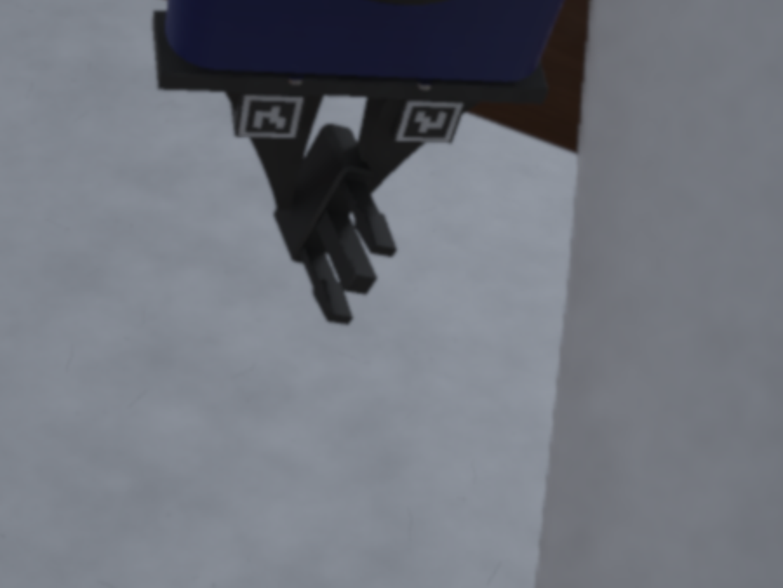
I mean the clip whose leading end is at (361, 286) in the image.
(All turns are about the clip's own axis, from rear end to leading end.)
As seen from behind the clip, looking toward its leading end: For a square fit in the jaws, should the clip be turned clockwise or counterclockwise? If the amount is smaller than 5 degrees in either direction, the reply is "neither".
Clockwise
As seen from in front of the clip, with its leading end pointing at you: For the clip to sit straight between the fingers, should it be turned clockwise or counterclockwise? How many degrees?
Counterclockwise, 19 degrees
